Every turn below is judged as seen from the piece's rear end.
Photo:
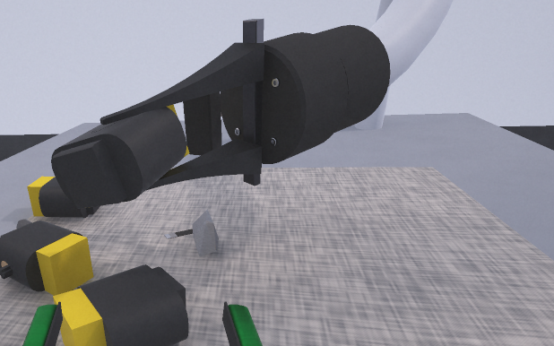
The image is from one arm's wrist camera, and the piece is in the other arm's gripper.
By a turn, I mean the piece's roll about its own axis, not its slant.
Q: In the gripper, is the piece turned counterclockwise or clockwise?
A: clockwise
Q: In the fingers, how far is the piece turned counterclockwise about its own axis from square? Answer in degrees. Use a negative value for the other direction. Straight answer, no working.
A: -15
